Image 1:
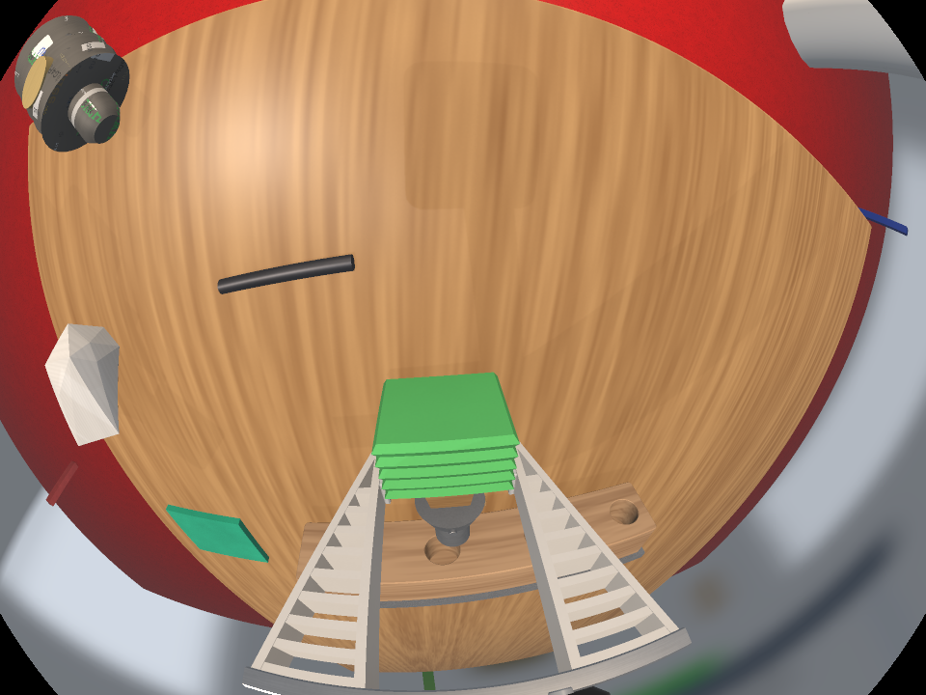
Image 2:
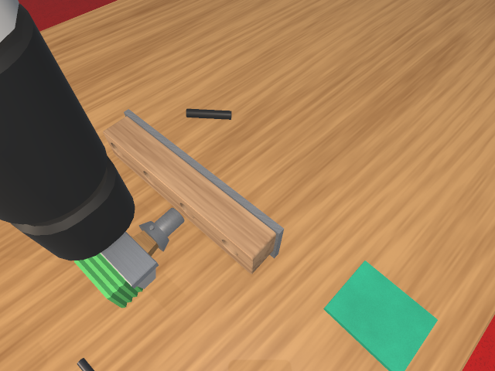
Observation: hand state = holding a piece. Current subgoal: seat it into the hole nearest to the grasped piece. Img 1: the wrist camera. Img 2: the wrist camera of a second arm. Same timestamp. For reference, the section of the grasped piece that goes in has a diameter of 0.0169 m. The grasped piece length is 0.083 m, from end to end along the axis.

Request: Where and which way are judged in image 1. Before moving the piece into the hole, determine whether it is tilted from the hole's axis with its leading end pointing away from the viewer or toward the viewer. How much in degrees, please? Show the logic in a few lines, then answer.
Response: Leading end at (452, 533)
50 mm back along its center line: (447, 470)
If it were straight, that would be at (448, 471)
The difference has a component of 1.2 px away from the viewer
At about 1.92 px/mm, that's 1.2 / 1.92 = 0.6 mm
Its back end leans asin(0.6 / 50) = 1° that way, so its leading end points toward the viewer
Answer: Toward, 1 degree
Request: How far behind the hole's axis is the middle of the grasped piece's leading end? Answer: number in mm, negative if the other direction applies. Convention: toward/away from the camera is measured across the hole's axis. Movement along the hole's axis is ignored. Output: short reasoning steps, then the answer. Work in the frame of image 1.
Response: Image 1: leading end at (452, 533), hole at (442, 549)
Image 2: leading end at (178, 214), hole at (187, 211)
Let g be the gap along the axis, d the offset away from image 1's camera, and s the offset to the right in image 1
s ≈ 6.0 mm
In image 1 it looks 7.6 mm out along the axis: 0.45 g + 0.89 d - 0.03 s = 7.6
In image 2 it looks 7.7 mm out along the axis: 0.97 g + 0.21 d + 0.1 s = 7.7
Solving: g = 6.1 mm, d = 5.7 mm
Answer: 5.7
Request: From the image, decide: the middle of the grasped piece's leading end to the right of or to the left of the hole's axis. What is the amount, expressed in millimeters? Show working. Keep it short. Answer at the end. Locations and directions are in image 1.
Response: Leading end at (452, 533), hole at (442, 549)
Gap along the axis ≈ 6.0 mm
Pushed straight in, it lands at (453, 538)
Its miss has a component of 11.8 px to the right
Scale that way ≈ 1.98 px/mm
Offset = 11.8 / 1.98 = 6.0 mm
Answer: Right, 6.0 mm
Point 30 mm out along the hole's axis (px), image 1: (438, 519)
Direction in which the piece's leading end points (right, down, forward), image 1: [0.02, 0.88, 0.47]
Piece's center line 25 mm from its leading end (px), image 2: (156, 233)
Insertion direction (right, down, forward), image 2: [0.67, -0.62, 0.41]
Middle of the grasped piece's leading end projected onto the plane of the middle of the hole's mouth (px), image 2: (183, 209)
